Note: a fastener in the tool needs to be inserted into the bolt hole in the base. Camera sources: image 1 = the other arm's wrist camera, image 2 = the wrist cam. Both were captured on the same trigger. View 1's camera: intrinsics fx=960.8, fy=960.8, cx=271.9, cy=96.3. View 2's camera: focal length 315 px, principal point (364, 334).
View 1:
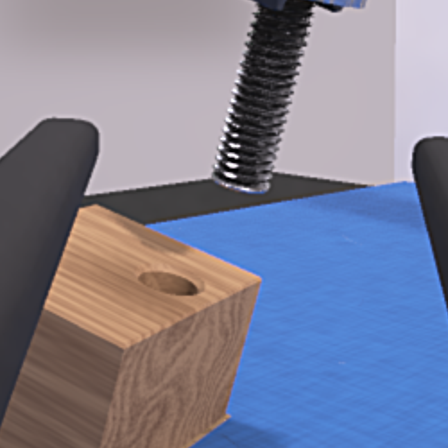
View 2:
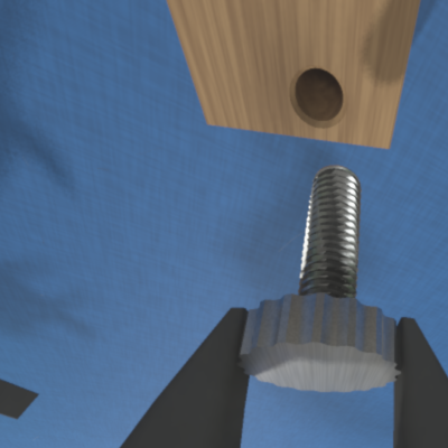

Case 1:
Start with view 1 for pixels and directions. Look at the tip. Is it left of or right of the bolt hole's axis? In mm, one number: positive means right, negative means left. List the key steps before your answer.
Tip at (239, 183), bolt hole at (169, 279)
Gap along the axis ≈ 35.9 mm
Pushed straight in, it lands at (212, 284)
Its miss has a component of 43.0 px right
Scale that way ≈ 3.03 px/mm
Offset = 43.0 / 3.03 = 14.2 mm
=> 14.2

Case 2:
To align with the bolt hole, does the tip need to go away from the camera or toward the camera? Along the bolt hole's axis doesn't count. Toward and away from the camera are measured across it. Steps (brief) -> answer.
View 1: tip at (239, 183), bolt hole at (169, 279)
View 2: tip at (337, 185), bolt hole at (318, 99)
Let g be the gap along the axis, d the offset away from view 1's camera, and s the offset to the right in view 1
s ≈ 14.2 mm
In view 1 it looks 34.8 mm out along the axis: 0.93 g + 0.38 d - 0.01 s = 34.8
In view 2 it looks 11.9 mm across the axis (right is positive): 0.82 d + 0.58 s = 11.9
Solving: g = 35.7 mm, d = 4.5 mm
=> toward
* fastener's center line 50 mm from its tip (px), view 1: (277, 35)
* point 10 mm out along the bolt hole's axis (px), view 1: (176, 250)
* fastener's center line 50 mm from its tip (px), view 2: (328, 291)
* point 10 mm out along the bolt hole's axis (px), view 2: (316, 114)
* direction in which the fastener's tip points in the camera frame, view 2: [0.03, -0.91, 0.41]
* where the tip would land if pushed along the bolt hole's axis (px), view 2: (342, 128)

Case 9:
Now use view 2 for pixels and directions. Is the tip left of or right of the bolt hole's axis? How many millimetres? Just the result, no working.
right, 11.3 mm
